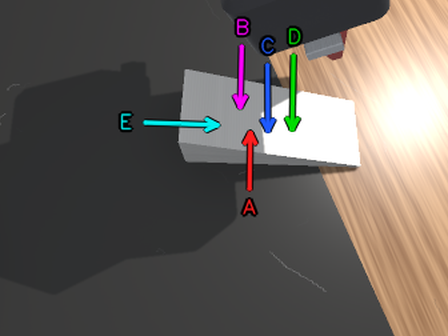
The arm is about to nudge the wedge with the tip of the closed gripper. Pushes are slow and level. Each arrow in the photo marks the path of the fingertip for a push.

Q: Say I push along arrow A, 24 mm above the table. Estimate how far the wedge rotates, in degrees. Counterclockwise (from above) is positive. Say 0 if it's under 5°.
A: 0
